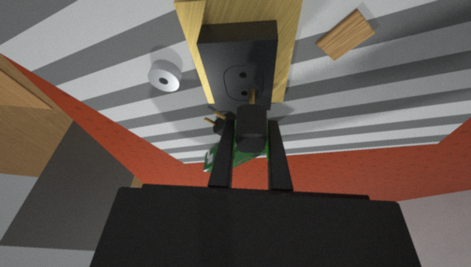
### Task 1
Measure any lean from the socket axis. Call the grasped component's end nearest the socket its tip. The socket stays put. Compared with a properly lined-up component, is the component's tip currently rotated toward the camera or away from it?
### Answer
The tip is rotated 6° toward the camera.
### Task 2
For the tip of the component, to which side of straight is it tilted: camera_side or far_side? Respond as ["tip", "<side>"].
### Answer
["tip", "camera_side"]
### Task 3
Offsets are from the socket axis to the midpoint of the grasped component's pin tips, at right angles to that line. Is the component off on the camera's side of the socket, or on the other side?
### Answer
the other side
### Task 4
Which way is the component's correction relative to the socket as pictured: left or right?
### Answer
Left
